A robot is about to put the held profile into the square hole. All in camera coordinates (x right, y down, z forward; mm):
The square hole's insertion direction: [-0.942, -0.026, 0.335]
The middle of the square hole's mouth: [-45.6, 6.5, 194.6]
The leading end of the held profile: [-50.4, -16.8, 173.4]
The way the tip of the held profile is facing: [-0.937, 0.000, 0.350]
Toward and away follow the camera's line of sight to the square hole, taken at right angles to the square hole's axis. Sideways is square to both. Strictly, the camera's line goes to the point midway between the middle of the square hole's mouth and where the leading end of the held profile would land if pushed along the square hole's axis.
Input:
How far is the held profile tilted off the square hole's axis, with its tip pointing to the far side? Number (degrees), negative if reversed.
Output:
0.9

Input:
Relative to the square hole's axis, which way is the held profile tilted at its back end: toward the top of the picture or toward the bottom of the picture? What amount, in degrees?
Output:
1.5° up

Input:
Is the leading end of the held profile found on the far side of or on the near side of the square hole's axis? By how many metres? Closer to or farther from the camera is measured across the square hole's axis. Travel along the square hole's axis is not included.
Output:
0.021 m to the near side

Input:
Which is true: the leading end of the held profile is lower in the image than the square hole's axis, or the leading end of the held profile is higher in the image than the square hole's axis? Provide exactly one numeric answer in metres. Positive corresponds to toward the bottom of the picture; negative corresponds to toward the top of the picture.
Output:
-0.024
